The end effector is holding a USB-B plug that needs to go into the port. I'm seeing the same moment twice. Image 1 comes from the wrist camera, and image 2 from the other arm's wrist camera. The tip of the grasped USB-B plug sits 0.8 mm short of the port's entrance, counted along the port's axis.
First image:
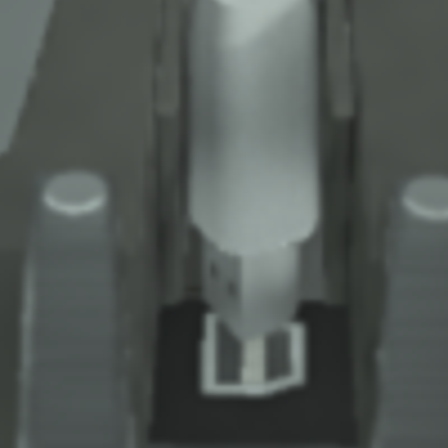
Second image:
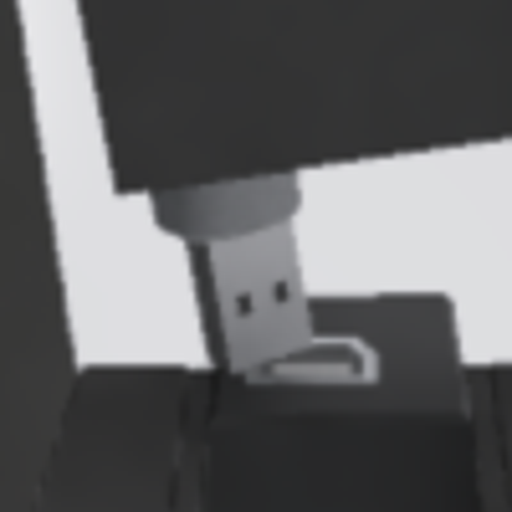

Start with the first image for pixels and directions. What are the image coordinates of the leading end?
(253, 312)

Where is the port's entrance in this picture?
(253, 352)

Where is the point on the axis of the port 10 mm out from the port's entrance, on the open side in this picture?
(251, 286)

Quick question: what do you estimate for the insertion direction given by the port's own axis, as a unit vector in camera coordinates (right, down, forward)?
[0.08, 0.79, 0.61]

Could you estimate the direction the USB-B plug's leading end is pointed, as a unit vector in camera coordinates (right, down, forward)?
[0.05, 0.87, 0.50]

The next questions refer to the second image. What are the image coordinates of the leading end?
(253, 352)

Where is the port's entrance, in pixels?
(312, 359)

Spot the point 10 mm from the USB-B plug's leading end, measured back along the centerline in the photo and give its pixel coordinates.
(233, 241)

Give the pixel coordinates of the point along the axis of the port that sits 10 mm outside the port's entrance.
(310, 248)

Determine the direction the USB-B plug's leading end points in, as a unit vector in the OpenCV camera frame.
[0.18, 0.91, 0.37]

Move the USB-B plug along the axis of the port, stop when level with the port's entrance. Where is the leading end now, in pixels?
(253, 360)

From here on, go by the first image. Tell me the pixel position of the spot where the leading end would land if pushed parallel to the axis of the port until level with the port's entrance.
(253, 317)

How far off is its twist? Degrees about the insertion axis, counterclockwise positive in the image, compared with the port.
+31

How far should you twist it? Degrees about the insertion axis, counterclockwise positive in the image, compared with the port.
-31

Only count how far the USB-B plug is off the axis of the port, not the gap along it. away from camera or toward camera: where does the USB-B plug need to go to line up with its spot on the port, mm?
toward camera, 5.0 mm

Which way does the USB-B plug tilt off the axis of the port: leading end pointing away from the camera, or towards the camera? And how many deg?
towards, 8°

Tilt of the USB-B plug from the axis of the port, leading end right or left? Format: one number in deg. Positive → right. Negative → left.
-1

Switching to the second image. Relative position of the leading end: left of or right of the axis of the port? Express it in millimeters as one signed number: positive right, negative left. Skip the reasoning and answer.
-5.0

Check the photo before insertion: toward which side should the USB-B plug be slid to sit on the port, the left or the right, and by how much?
The right, 5.0 mm
